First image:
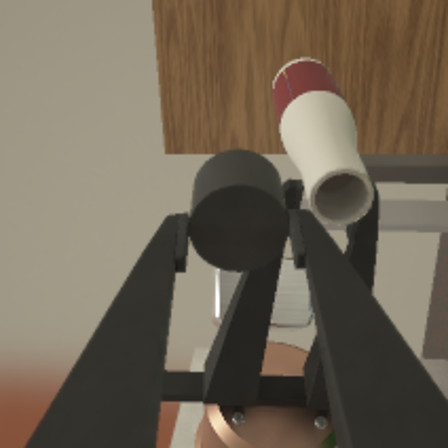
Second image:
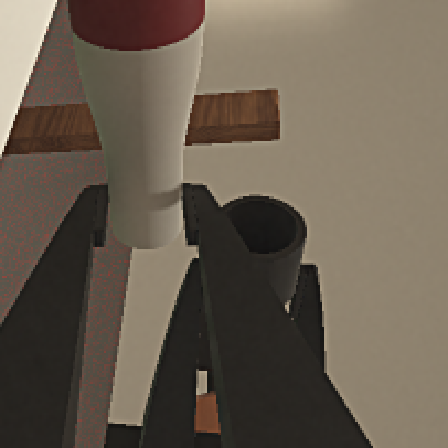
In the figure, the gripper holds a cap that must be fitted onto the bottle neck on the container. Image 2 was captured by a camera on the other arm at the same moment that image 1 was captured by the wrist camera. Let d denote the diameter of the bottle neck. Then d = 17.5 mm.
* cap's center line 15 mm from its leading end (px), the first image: [238, 217]
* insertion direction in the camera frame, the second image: [-0.07, -0.70, -0.71]
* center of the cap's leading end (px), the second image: [259, 226]
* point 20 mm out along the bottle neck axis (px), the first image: [354, 235]
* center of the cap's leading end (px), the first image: [237, 190]
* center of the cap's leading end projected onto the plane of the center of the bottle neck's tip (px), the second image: [261, 214]
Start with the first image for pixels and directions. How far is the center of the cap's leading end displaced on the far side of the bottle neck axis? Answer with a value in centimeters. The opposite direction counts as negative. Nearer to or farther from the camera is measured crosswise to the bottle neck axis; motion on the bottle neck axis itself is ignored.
-1.06
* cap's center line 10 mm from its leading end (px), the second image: [255, 252]
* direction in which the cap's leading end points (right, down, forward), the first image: [0.04, -0.53, 0.85]
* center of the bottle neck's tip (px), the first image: [341, 197]
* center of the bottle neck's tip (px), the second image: [146, 224]
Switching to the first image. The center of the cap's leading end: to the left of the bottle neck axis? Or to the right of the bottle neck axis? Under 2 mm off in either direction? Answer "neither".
left
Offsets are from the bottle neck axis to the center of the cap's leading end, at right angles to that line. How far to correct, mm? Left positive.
-26.4 mm
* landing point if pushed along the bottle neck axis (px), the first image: [237, 183]
